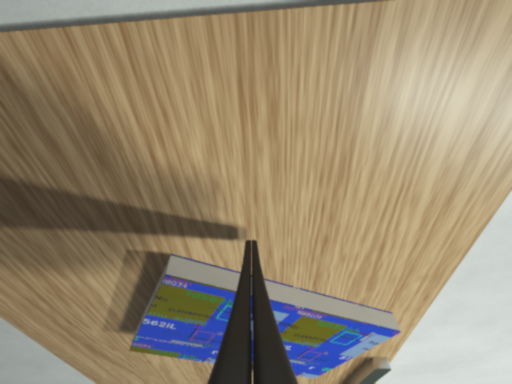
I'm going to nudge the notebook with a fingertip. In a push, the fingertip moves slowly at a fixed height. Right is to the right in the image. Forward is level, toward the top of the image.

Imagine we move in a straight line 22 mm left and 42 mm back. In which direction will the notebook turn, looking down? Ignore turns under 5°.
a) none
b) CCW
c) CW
b

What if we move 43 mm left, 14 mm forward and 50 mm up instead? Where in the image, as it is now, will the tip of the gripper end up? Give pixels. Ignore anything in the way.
(64, 380)
